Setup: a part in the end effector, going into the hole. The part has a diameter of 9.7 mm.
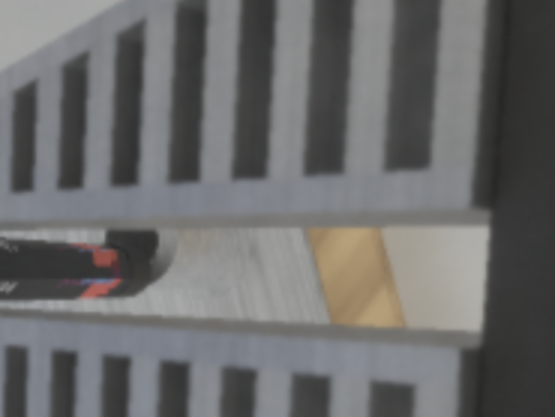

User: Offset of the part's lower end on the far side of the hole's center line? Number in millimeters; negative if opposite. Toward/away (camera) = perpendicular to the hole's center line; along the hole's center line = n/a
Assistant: -0.8

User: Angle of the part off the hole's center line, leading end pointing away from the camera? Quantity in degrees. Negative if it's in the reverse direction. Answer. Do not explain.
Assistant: +3

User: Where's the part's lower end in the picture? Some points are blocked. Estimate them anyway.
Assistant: (128, 271)

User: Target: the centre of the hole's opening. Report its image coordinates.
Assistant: (131, 241)

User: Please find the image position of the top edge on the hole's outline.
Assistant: (133, 214)

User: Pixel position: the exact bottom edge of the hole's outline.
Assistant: (128, 269)

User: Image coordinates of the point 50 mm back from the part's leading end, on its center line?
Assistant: (6, 269)

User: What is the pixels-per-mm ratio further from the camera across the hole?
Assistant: 5.0

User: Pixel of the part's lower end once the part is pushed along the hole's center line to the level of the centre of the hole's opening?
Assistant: (132, 272)
